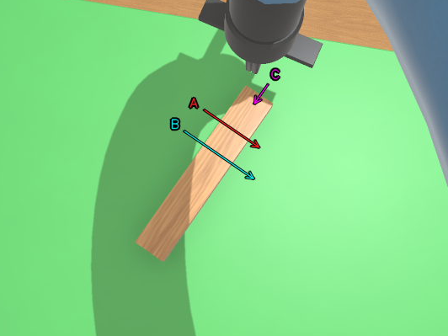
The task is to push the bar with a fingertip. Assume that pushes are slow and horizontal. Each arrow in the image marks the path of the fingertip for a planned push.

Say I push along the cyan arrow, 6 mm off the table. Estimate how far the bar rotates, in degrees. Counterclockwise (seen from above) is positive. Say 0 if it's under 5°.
-36

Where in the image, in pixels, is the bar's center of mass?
(205, 173)

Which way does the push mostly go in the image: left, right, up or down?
right
